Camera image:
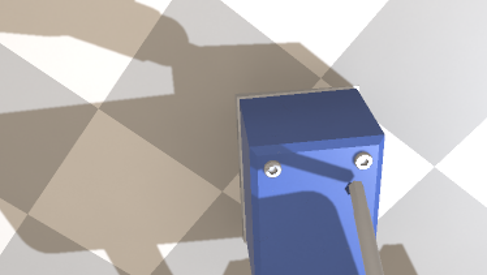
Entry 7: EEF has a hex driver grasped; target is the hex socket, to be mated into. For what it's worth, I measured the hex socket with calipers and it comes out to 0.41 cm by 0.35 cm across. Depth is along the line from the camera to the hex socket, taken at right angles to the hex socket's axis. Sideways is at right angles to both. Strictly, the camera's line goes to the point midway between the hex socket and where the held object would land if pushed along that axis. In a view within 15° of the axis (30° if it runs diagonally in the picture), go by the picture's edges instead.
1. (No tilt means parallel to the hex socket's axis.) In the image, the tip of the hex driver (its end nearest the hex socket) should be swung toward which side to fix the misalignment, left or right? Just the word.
left
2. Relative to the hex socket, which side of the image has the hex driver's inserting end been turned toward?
Right
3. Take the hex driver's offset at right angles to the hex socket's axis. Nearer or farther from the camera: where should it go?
farther
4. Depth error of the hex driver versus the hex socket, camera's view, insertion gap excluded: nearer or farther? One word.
nearer
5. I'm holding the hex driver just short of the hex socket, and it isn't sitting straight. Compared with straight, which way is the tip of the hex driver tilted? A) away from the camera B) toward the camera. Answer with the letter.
B
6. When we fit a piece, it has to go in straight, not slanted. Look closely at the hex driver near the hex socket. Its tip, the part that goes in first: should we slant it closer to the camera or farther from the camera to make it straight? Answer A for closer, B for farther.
B
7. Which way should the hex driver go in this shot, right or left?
It should go left.
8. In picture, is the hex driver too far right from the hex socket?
Yes
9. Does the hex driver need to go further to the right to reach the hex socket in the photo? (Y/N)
N
